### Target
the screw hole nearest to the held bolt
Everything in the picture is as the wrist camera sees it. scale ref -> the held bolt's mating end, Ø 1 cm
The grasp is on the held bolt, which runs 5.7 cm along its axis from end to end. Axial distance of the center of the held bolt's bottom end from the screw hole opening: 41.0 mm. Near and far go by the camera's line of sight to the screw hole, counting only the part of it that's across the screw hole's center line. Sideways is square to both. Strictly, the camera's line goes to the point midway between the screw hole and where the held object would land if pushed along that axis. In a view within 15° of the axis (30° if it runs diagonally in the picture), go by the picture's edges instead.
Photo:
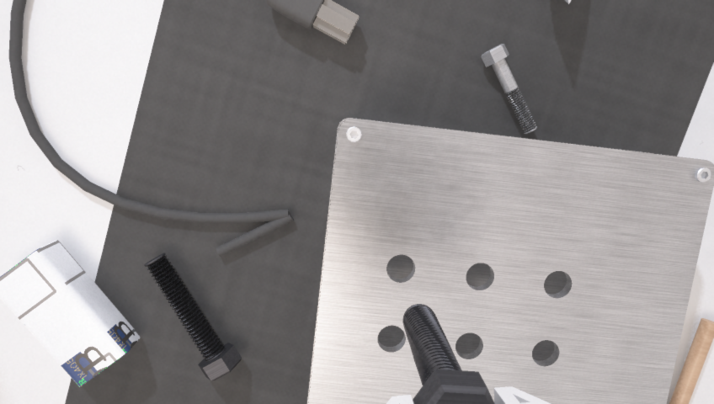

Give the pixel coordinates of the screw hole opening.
(400, 268)
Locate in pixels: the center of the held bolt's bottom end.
(418, 319)
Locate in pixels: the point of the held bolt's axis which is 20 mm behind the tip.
(430, 347)
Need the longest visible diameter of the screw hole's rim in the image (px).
29 px
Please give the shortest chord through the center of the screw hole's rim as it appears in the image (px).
28 px
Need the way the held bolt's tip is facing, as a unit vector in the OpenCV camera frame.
[-0.03, -0.15, 0.99]
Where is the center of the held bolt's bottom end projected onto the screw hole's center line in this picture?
(418, 307)
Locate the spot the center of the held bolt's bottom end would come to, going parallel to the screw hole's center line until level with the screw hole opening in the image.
(401, 278)
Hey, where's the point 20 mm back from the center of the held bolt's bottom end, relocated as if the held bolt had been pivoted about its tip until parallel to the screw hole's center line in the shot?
(430, 347)
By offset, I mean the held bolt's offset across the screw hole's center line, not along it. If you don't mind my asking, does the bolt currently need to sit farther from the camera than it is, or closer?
closer
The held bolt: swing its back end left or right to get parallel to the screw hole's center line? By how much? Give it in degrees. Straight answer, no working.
right, 1°
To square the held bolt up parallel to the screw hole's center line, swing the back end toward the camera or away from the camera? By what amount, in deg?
0°
